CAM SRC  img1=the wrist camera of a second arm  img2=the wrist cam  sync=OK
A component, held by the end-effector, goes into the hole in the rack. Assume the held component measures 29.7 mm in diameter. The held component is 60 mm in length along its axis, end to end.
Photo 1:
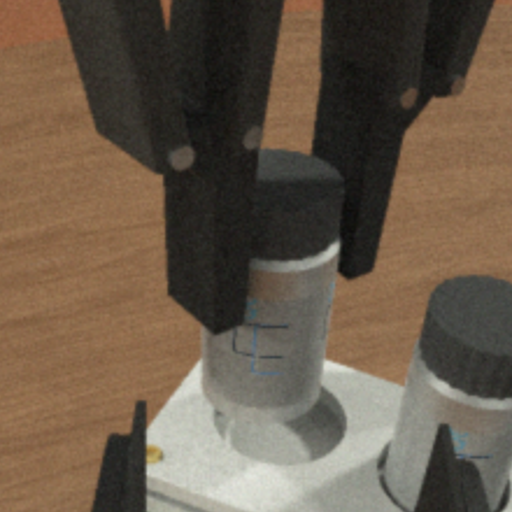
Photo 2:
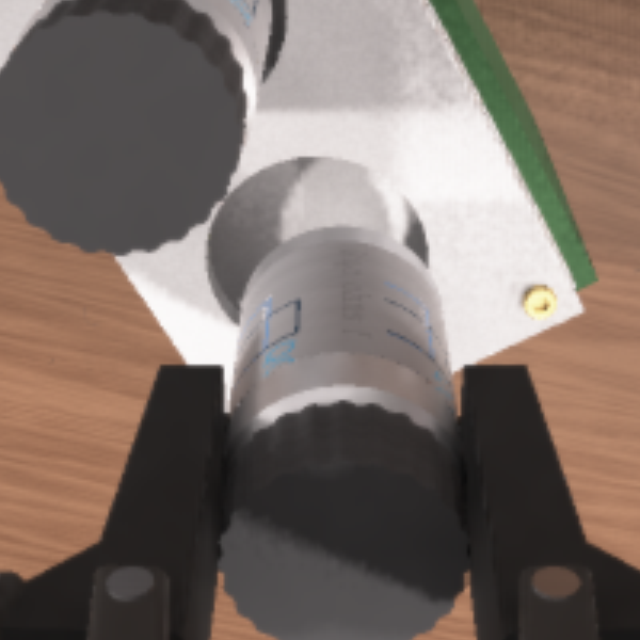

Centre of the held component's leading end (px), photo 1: (260, 388)
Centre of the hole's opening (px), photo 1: (280, 416)
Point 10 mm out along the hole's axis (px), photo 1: (283, 387)
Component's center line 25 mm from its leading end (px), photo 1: (266, 308)
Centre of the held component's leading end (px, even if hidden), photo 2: (341, 310)
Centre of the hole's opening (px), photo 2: (317, 260)
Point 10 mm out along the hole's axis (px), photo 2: (316, 290)
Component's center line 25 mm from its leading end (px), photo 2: (342, 399)
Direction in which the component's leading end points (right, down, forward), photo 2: [-0.01, -0.50, 0.86]
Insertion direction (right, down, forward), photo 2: [0.00, -0.49, 0.87]
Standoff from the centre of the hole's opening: 8.0 mm
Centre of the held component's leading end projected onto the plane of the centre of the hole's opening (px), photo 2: (341, 286)
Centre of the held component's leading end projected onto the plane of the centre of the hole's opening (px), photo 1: (257, 412)
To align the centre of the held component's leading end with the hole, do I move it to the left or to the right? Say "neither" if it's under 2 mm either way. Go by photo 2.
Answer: Left
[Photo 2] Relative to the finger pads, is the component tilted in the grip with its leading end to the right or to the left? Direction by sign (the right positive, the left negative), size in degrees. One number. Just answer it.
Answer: 0
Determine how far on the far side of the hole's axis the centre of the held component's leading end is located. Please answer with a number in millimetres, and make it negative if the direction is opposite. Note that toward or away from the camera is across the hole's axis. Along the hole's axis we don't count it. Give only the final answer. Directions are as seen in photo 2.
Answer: +4.4
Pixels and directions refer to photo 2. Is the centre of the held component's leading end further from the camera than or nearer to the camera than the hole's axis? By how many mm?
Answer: 4.4 mm further
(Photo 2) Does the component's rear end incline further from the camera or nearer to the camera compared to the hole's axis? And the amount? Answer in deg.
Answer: 1° further
